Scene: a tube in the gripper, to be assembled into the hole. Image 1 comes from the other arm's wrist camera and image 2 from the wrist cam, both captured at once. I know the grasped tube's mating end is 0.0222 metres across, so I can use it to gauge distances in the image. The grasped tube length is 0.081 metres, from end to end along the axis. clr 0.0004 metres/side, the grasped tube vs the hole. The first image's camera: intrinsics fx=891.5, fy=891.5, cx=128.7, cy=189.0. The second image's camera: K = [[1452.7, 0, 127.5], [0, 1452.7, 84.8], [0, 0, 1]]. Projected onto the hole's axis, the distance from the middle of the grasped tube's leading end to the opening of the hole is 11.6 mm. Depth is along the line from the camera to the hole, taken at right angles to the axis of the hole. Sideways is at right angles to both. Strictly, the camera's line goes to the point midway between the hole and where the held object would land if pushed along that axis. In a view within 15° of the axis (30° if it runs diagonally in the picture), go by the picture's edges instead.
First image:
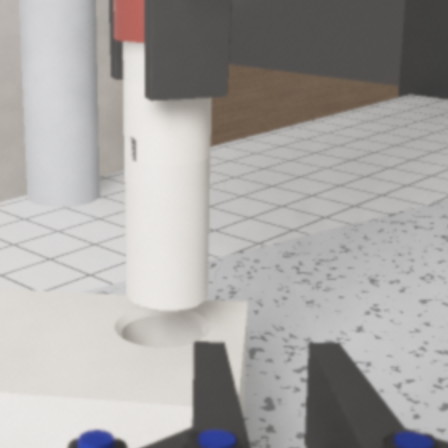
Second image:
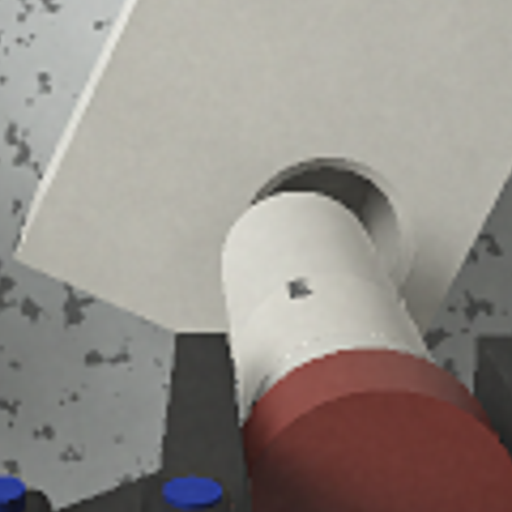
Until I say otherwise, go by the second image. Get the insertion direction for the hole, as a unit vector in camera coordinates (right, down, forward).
[0.02, -0.18, 0.98]
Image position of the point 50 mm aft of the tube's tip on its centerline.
(340, 396)
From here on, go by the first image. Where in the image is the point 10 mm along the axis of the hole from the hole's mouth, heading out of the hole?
(162, 293)
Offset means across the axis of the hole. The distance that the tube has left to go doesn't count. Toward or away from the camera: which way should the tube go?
Away from the camera
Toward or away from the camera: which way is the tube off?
Toward the camera
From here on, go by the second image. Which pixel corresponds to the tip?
(296, 262)
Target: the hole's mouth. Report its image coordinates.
(327, 242)
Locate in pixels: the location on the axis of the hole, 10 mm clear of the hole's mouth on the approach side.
(335, 262)
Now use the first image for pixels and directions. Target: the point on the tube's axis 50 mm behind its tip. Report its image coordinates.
(167, 115)
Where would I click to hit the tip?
(167, 296)
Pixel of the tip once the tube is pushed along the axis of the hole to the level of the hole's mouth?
(167, 335)
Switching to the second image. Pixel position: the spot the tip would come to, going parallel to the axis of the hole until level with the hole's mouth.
(289, 240)
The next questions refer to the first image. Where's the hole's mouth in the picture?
(162, 326)
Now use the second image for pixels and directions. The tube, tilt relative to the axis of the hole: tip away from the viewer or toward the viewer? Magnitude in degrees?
0°
